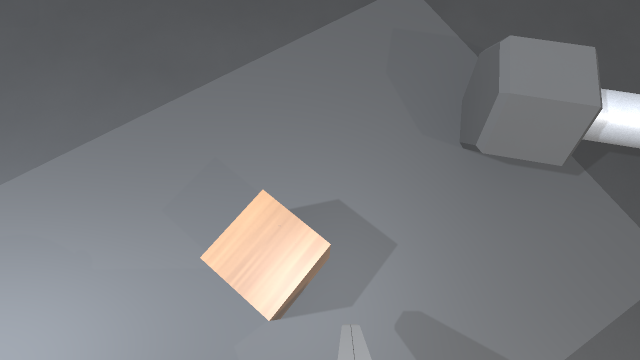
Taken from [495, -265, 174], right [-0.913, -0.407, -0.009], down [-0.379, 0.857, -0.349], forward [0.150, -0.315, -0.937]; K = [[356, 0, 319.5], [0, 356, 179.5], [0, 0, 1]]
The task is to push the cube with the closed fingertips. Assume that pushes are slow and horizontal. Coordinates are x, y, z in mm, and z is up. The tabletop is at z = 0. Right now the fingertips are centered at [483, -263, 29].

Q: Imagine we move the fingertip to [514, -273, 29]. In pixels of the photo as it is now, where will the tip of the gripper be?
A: [287, 272]

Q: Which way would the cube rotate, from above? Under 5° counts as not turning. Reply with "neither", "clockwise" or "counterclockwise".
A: neither
